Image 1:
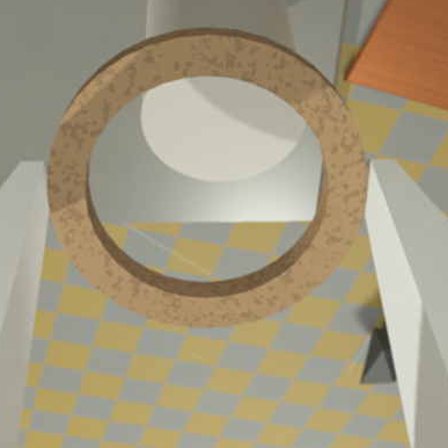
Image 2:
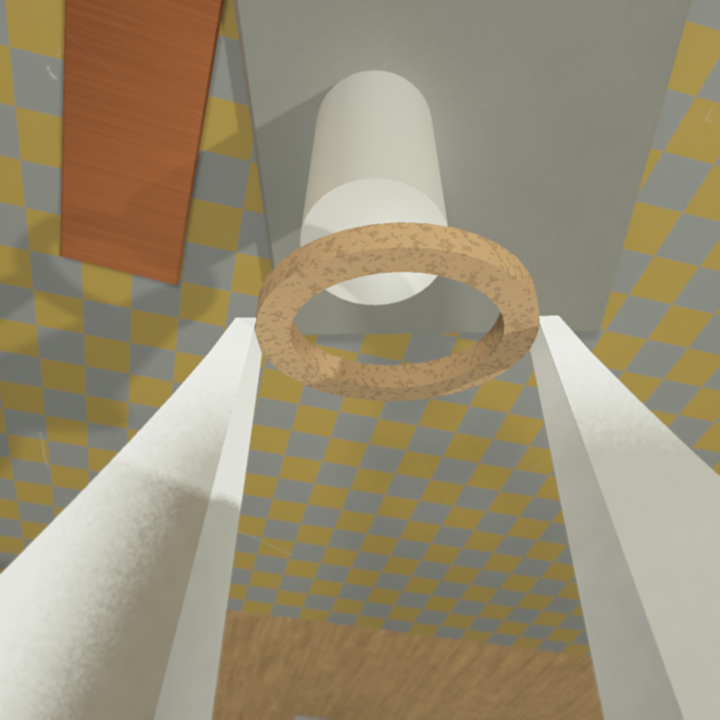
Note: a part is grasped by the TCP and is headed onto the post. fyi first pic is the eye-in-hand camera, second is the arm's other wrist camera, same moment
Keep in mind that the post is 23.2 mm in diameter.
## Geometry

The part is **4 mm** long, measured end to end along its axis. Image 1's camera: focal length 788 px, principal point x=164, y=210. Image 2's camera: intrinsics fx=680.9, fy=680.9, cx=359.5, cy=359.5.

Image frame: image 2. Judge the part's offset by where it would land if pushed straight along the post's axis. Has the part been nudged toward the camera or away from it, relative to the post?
Away from it
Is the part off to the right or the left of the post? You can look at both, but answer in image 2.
It's off to the right.
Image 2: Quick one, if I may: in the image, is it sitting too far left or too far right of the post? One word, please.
right
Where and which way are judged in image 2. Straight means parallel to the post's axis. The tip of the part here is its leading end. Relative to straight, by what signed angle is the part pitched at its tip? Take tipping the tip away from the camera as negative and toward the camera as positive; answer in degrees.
+17°
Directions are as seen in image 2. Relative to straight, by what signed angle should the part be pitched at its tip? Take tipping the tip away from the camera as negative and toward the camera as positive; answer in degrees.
-17°
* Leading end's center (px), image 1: x=205, y=181
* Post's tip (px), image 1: x=223, y=118
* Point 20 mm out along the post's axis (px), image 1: x=230, y=217
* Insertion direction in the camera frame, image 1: [0.01, -0.68, 0.73]
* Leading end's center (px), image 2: x=395, y=313
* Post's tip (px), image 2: x=374, y=246
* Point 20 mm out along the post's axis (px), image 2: x=374, y=329
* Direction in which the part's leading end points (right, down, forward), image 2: [0.00, -0.86, 0.50]
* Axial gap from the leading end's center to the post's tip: 14.9 mm
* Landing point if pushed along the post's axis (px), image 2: x=393, y=253
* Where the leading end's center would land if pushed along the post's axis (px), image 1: x=202, y=110
